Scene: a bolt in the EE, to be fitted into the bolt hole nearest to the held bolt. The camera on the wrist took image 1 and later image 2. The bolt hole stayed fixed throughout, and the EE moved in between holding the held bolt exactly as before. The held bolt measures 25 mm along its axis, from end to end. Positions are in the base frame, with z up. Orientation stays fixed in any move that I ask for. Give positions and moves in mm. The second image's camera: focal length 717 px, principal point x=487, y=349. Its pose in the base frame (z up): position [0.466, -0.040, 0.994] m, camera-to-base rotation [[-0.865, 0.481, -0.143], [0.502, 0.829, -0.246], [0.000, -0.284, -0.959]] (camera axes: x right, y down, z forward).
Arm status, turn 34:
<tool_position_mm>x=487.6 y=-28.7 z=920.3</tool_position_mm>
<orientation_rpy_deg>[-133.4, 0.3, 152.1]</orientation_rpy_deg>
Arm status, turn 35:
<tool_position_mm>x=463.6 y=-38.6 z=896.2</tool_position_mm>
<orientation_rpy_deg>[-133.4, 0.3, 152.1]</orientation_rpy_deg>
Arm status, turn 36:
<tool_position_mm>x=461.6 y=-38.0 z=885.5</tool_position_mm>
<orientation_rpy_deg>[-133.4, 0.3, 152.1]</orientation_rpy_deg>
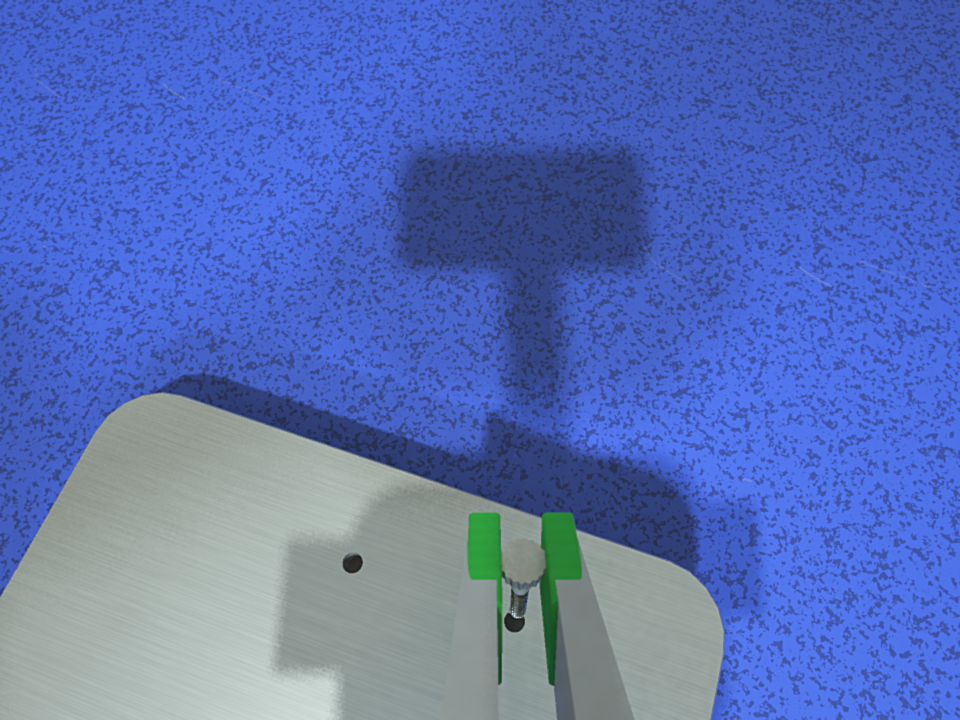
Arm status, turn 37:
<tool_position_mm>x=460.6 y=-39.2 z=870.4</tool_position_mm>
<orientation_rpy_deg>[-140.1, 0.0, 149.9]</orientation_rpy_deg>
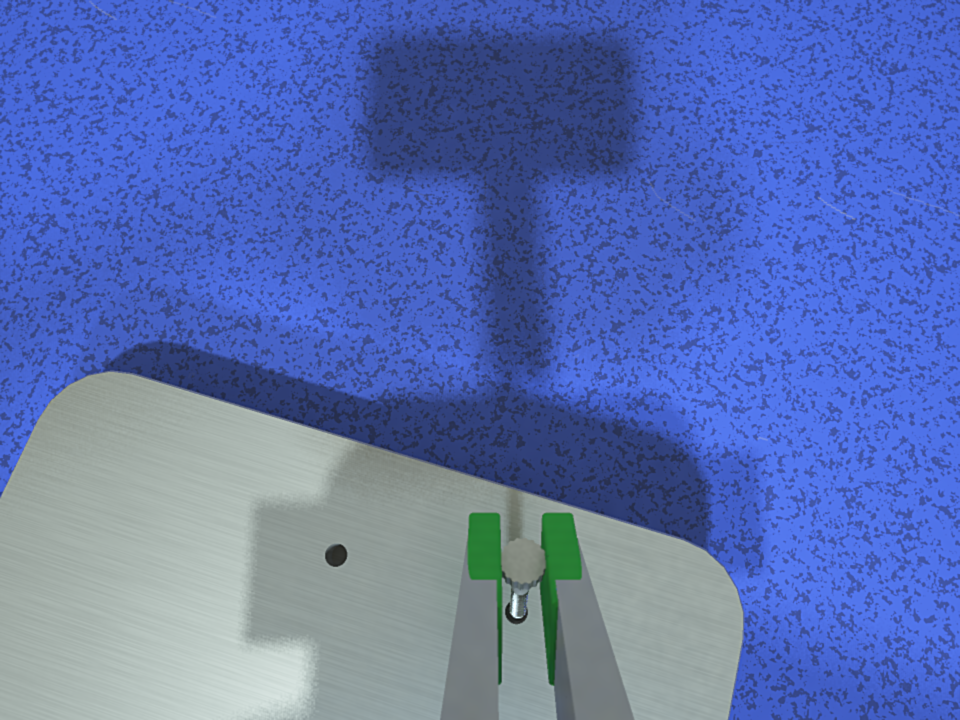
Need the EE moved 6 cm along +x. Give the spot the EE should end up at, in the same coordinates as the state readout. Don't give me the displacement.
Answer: x=520.6 y=-39.2 z=870.4
